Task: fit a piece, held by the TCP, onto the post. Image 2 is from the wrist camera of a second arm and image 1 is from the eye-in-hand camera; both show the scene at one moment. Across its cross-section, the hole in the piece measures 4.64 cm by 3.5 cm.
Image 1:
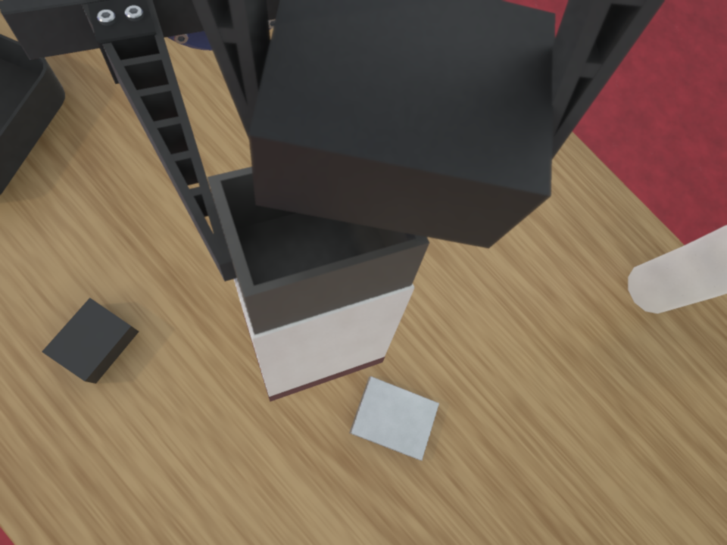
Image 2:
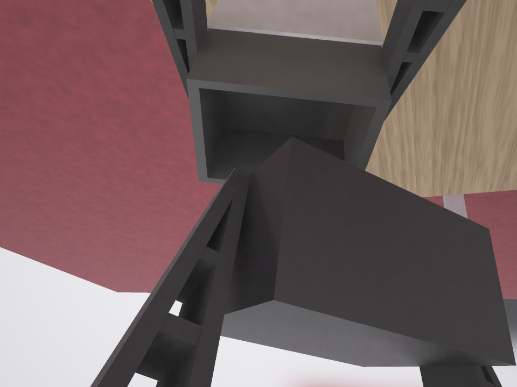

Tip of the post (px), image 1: (317, 209)
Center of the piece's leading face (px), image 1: (385, 148)
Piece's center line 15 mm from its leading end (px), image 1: (401, 107)
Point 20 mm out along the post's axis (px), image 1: (319, 156)
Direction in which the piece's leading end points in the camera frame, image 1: [-0.16, 0.28, 0.95]
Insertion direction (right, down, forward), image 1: [-0.10, 0.45, 0.89]
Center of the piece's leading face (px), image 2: (337, 220)
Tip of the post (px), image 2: (280, 147)
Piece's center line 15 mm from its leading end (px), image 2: (335, 285)
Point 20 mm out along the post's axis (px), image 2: (273, 207)
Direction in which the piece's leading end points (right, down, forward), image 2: [0.13, -0.86, 0.49]
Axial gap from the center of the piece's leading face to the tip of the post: 19.9 mm
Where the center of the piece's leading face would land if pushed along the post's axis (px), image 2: (335, 158)
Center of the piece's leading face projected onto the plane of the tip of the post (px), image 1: (375, 201)
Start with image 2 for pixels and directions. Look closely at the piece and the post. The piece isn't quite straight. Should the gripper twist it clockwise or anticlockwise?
anticlockwise
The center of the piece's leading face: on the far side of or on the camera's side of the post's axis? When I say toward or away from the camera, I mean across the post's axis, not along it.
Far side
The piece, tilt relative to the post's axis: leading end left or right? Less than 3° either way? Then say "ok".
ok
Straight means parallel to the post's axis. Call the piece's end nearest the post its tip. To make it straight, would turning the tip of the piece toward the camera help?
No
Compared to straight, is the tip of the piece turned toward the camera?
Yes
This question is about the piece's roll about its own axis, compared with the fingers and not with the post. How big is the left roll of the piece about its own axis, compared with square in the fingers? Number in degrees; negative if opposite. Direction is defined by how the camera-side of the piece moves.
-0.9
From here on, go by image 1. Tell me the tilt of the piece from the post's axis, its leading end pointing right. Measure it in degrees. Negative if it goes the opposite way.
-4.4
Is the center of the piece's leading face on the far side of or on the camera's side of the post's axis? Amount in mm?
4.6 mm to the far side
